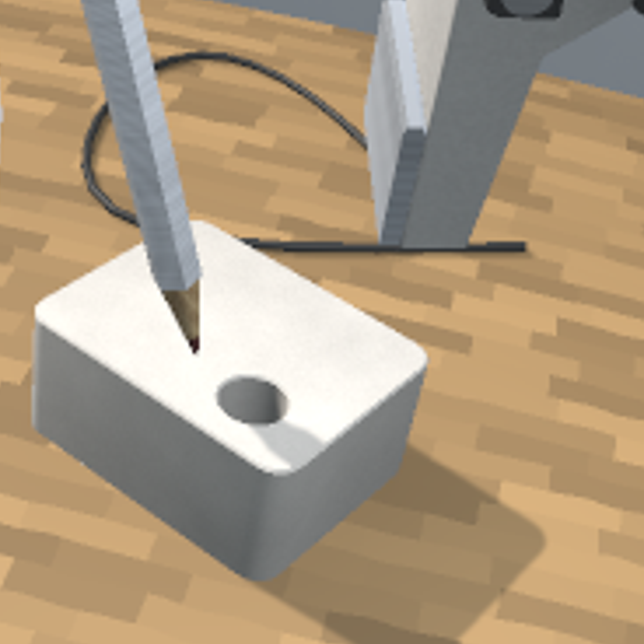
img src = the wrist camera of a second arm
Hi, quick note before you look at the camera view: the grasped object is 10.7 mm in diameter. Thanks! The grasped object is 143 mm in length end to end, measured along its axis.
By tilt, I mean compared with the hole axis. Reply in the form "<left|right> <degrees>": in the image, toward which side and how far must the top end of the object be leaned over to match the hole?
right 16

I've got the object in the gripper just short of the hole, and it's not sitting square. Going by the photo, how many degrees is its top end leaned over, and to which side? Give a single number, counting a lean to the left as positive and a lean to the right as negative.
16°

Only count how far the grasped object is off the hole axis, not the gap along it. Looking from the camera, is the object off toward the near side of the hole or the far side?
Far side

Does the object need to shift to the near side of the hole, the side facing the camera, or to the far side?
near

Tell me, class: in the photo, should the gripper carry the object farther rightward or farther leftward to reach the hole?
It should carry it farther rightward.

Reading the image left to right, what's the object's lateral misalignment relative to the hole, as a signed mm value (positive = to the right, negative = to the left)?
-14 mm
